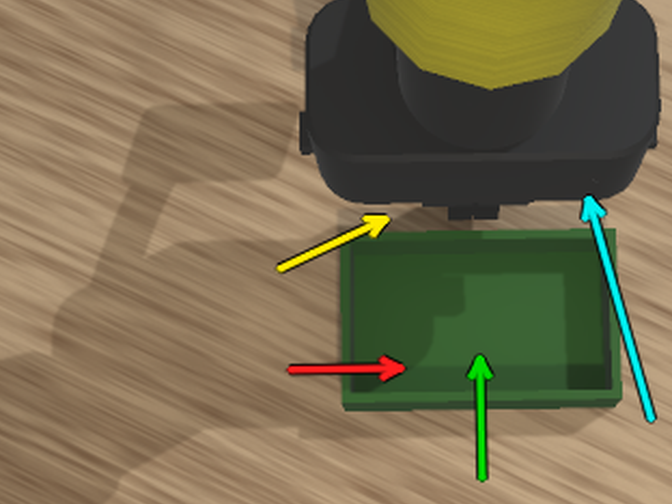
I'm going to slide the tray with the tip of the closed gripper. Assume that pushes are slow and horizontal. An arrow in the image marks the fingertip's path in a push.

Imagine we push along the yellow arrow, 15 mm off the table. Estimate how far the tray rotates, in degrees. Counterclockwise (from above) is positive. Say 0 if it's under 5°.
-18
